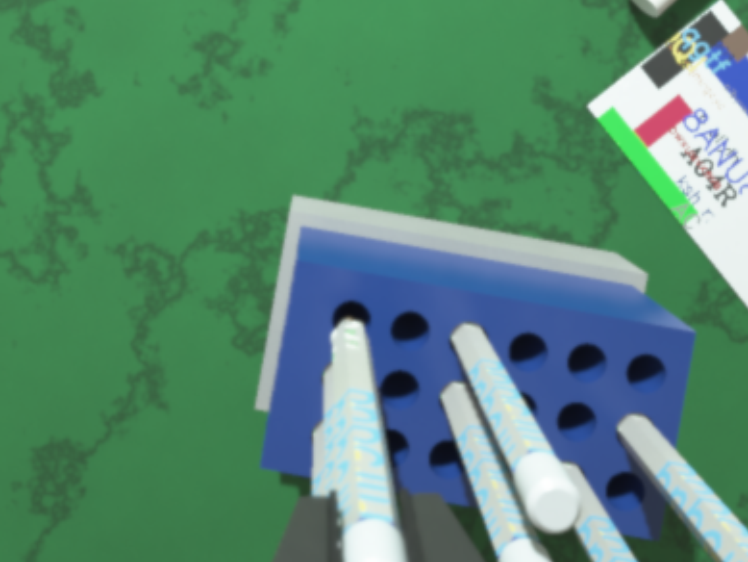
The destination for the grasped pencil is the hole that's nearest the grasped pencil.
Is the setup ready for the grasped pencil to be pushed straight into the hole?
No. Move the grasped pencil 0.7 mm right. Then slide it straight in.

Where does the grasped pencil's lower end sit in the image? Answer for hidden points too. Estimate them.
(348, 319)

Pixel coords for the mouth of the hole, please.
(351, 320)

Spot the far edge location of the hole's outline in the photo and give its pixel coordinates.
(353, 340)

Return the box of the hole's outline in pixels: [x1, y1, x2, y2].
[331, 300, 371, 340]

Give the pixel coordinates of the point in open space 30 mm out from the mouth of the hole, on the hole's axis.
(356, 365)

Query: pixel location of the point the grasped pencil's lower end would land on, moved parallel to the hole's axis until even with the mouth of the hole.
(348, 318)

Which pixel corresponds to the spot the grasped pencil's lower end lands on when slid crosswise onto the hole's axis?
(351, 320)

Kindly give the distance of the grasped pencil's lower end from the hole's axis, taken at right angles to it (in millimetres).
0.8 mm
